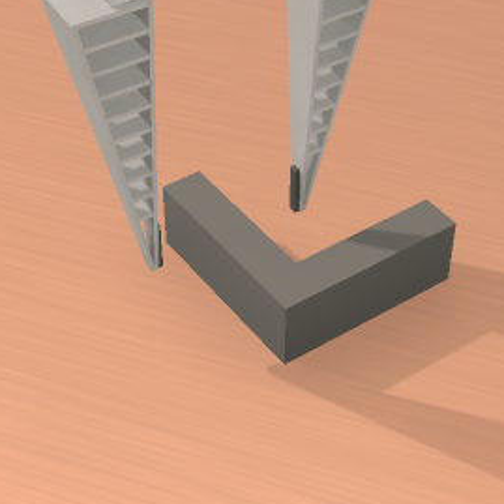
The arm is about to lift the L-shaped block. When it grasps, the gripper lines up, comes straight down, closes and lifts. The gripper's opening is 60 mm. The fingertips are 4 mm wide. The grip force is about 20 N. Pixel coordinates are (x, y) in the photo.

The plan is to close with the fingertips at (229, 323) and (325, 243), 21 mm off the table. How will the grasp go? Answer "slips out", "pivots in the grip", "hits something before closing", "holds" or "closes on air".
holds
